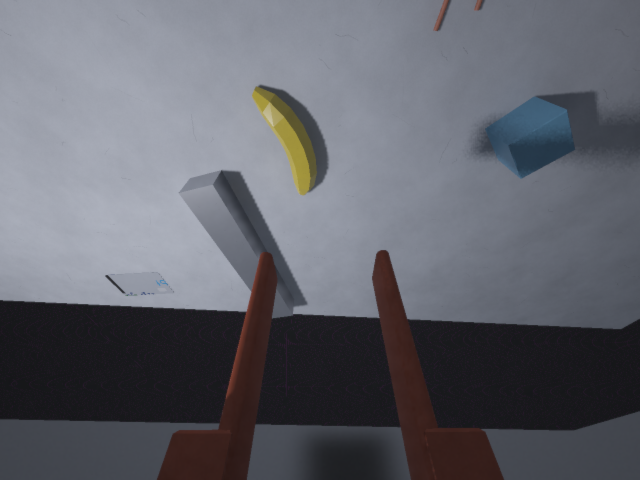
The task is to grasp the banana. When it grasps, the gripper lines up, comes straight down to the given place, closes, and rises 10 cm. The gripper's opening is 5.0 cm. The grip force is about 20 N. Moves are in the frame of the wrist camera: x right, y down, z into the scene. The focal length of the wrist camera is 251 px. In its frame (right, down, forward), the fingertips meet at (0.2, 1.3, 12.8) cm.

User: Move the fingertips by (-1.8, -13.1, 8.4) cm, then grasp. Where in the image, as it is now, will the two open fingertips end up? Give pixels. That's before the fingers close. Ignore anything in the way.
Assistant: (271, 101) and (330, 99)

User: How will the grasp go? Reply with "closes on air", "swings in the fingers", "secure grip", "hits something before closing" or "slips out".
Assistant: hits something before closing

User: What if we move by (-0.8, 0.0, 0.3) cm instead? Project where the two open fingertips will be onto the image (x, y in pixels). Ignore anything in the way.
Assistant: (260, 266) and (356, 264)

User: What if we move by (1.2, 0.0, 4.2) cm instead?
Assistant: (303, 260) and (377, 258)

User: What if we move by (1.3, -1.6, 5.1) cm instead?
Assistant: (306, 236) and (376, 235)

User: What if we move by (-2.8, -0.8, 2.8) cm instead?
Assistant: (238, 249) and (318, 248)

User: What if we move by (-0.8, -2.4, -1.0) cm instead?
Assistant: (255, 218) and (362, 216)

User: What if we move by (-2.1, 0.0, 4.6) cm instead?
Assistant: (257, 259) and (329, 258)

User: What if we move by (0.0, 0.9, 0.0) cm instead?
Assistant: (275, 283) and (373, 281)
